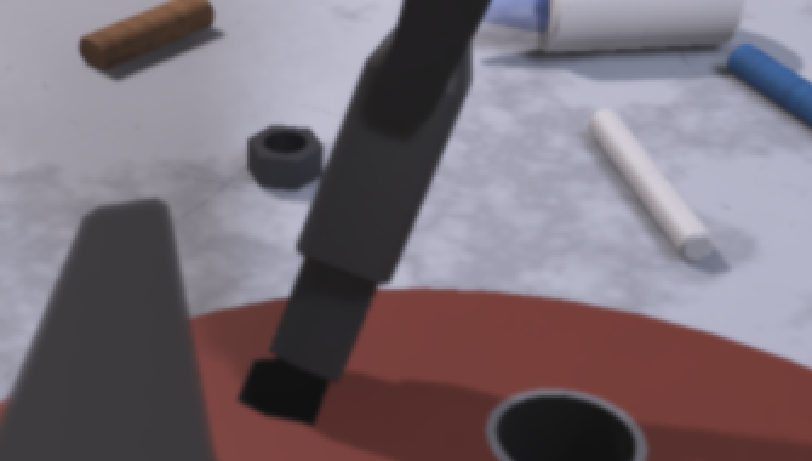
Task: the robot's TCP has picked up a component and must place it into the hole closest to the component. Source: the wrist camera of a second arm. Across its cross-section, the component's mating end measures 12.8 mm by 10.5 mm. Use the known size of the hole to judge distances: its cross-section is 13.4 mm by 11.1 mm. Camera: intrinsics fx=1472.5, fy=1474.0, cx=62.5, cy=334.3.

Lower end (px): (308, 356)
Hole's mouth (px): (284, 387)
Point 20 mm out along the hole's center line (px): (289, 271)
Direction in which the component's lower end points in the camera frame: [-0.28, 0.89, 0.37]
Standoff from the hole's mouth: 0.51 cm
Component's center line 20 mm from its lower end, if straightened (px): (315, 237)
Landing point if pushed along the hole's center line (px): (307, 384)
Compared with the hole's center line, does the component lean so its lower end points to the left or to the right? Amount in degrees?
17 degrees left
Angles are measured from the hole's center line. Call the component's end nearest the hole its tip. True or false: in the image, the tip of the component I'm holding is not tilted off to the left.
False
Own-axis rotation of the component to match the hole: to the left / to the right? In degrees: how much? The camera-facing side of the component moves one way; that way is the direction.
0 degrees
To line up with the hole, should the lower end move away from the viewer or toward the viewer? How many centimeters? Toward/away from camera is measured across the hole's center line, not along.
0.08 cm toward
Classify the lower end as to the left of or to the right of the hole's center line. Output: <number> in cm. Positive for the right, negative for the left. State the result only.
0.31
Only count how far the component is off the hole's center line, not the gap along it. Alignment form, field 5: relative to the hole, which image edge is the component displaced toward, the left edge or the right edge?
Right edge
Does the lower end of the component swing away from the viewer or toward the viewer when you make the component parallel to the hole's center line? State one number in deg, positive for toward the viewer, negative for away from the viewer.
-18
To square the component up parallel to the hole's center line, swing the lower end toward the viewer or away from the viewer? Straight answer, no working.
Away
